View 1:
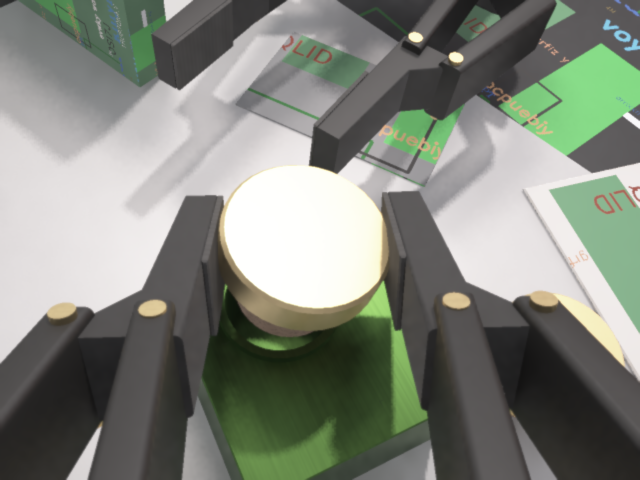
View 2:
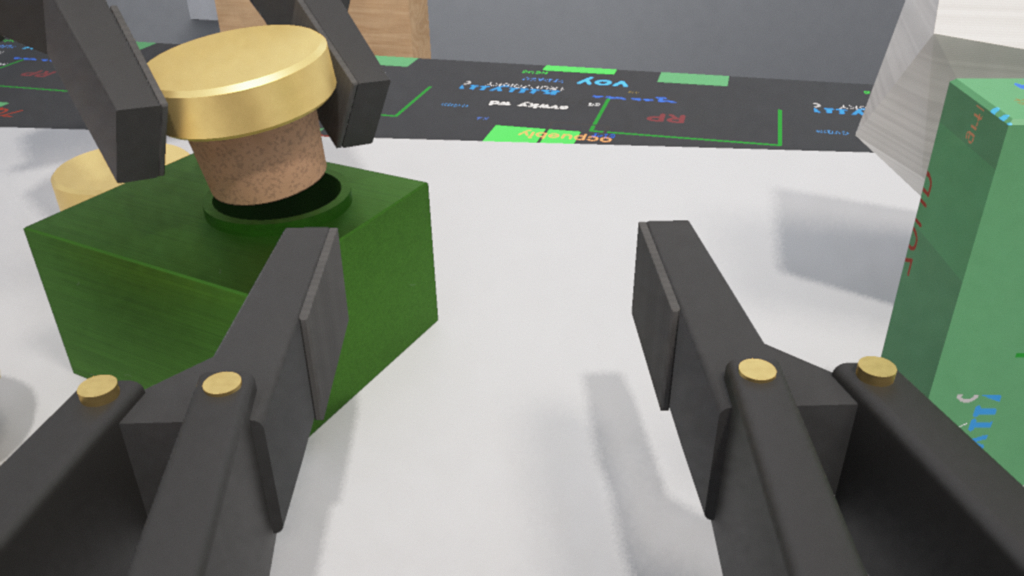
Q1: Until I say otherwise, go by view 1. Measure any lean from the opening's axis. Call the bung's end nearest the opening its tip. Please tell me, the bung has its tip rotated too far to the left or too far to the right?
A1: Too far to the left.
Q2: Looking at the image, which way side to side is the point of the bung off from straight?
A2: Left
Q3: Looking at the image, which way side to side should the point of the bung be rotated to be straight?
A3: Right
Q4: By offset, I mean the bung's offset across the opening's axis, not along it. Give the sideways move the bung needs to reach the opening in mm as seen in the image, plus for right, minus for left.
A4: -1 mm
